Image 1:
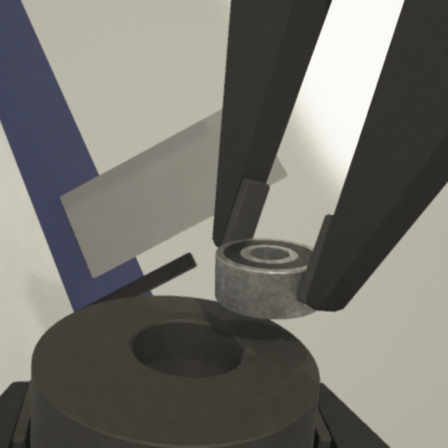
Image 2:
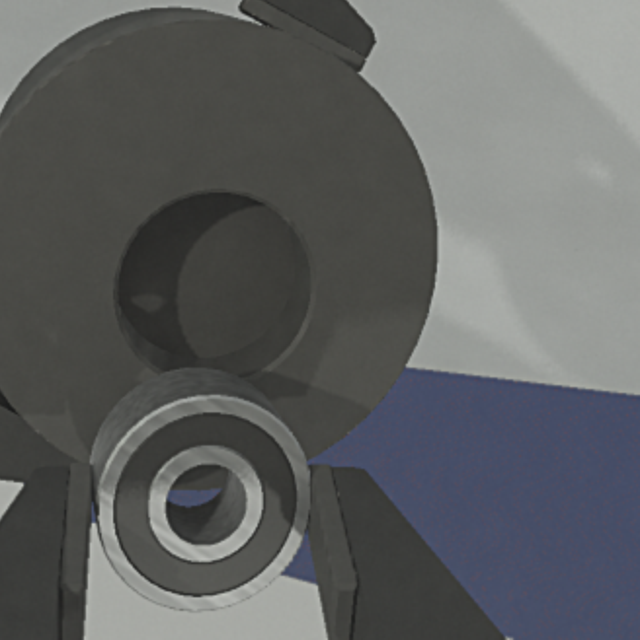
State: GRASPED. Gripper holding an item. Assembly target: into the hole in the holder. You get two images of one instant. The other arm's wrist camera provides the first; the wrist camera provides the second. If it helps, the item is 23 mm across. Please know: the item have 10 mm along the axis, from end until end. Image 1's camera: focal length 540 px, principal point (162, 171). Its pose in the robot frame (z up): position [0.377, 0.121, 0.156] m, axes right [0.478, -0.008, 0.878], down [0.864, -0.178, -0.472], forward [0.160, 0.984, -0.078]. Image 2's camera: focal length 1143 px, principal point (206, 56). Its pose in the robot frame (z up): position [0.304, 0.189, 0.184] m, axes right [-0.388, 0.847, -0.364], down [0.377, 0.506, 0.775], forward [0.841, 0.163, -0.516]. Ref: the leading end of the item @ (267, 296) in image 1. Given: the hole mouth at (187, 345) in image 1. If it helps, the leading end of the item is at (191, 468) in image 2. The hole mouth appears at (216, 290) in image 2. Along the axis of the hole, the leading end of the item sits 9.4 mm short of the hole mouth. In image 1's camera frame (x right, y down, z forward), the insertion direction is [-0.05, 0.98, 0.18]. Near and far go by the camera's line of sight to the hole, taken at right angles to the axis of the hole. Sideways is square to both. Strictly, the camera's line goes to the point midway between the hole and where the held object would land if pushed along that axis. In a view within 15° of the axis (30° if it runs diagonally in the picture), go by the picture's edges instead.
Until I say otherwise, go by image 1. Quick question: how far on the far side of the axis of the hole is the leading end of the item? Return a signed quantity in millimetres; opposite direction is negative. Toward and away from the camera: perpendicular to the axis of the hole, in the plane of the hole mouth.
8.2
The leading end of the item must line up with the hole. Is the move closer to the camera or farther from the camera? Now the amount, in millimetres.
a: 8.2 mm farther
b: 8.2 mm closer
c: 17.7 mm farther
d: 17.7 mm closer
b
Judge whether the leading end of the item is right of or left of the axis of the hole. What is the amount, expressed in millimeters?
right, 16.2 mm
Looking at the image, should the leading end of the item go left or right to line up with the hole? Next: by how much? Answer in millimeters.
left, 16.2 mm
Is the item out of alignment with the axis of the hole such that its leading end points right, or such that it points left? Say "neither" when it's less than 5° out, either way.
neither
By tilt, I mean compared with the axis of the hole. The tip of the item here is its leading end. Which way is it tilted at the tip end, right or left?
right
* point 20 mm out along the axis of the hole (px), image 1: (192, 254)
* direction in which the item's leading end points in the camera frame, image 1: [0.01, 0.99, 0.17]
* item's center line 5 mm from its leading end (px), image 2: (198, 486)
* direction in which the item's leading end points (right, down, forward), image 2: [-0.17, -0.04, 0.98]
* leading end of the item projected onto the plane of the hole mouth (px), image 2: (181, 434)
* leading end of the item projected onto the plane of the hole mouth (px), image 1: (264, 336)
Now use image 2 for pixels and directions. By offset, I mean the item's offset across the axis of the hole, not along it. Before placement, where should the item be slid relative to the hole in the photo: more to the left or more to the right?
It should be slid more to the right.
